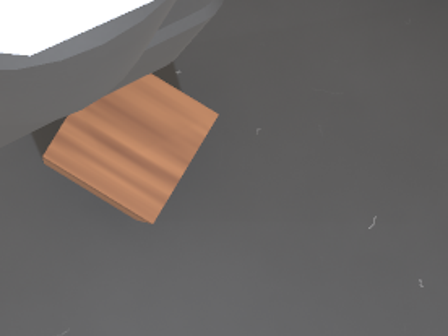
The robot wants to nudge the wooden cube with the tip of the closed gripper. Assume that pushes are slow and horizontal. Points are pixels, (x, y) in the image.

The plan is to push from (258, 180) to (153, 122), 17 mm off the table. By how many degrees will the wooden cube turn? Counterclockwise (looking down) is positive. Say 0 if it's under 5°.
36
